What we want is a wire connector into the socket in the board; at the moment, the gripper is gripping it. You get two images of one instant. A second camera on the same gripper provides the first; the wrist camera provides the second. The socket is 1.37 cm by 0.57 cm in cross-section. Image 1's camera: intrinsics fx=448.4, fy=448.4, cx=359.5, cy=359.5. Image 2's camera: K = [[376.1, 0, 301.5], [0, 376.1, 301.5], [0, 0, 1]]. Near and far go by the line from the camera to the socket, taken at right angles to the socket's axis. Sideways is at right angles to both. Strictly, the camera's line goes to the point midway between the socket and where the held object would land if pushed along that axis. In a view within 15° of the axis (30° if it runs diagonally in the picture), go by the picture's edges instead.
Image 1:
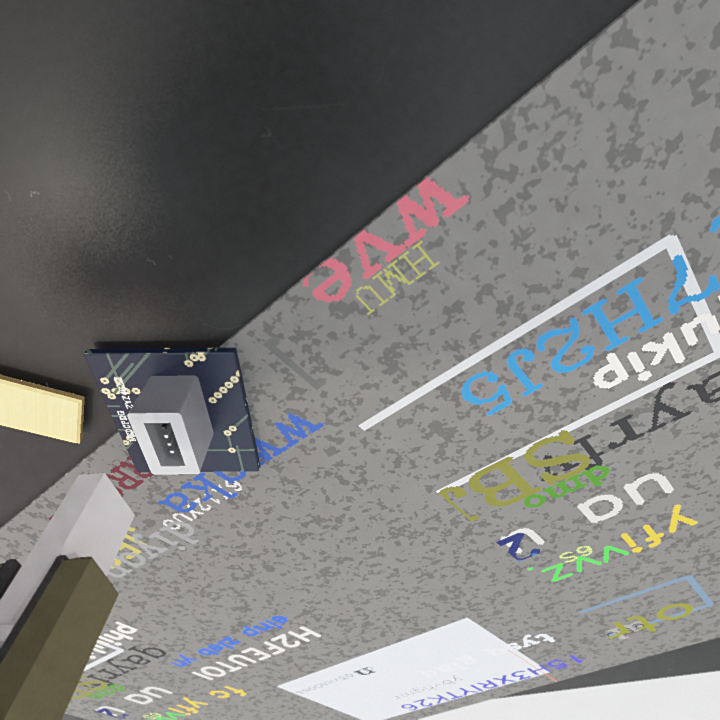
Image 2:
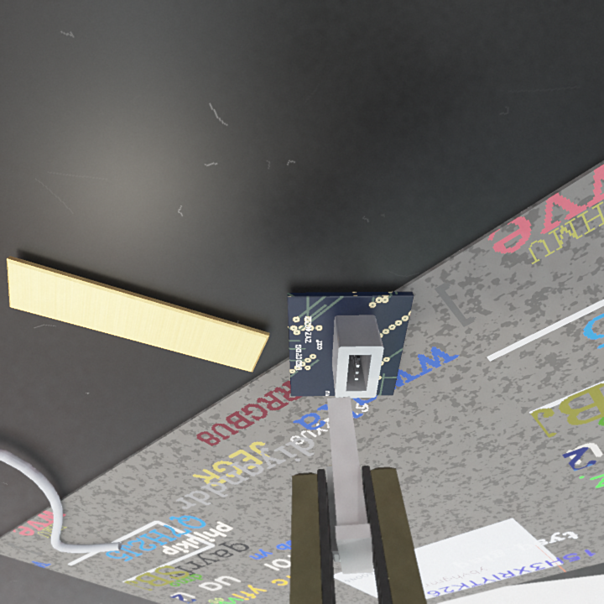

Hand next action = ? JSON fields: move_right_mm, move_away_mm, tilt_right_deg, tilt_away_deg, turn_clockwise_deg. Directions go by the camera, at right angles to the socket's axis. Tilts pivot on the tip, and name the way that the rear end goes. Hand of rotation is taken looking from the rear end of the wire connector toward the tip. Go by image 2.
{"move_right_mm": 5.6, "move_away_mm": 2.1, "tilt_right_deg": 0, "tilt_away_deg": 0, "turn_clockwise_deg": 7}
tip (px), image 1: (108, 494)
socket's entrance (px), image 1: (165, 445)
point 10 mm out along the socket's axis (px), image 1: (148, 482)
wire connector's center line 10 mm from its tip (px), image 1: (83, 542)
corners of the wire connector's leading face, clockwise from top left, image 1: (79, 473), (105, 471), (135, 513), (111, 515)
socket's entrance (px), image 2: (358, 373)
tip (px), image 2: (340, 415)
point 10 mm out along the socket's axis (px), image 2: (363, 404)
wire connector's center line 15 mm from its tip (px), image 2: (347, 478)
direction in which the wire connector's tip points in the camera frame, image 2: [-0.01, -0.59, 0.81]
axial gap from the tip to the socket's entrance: 13.8 mm
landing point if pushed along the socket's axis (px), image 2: (335, 370)
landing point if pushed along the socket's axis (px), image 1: (136, 441)

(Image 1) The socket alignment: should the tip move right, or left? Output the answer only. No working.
right

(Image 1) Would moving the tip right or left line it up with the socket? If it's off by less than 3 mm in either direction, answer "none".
right
